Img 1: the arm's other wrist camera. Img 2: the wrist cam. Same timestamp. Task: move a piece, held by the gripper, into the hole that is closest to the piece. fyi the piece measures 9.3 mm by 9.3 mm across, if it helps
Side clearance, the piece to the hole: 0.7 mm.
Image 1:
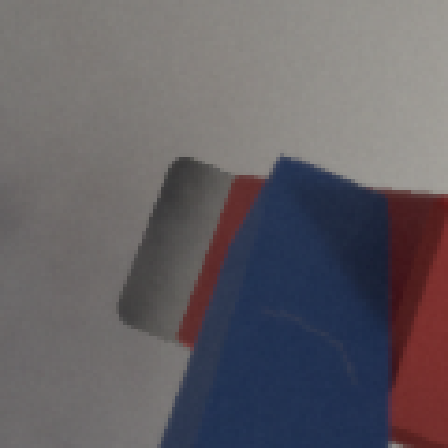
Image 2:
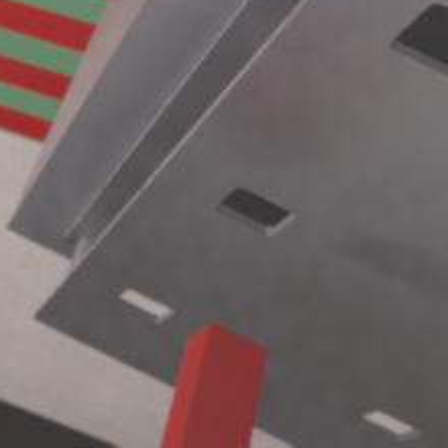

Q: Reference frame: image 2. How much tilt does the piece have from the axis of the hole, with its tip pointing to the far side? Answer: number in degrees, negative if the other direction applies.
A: 0
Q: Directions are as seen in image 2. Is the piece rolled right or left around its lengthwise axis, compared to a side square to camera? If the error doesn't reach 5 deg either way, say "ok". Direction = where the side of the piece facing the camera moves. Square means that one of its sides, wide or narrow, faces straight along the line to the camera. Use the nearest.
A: Right
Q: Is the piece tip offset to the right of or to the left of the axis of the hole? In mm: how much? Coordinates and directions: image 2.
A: Right, 0.5 mm
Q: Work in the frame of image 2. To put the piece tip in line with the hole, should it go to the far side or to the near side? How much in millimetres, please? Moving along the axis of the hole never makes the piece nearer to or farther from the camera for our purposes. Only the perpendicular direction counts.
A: Far side, 0.2 mm
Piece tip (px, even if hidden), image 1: (277,284)
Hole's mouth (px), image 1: (217,263)
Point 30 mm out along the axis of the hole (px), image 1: (328,293)
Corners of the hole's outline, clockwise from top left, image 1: (175,150), (318,209), (260,378), (111,319)
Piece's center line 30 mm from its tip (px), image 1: (421,325)
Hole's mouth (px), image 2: (254,212)
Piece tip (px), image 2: (228,341)
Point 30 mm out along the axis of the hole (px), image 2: (206,416)
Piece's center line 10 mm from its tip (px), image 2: (210,417)
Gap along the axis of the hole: 20.0 mm
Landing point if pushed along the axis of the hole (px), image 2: (257,213)
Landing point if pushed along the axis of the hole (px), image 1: (209,265)
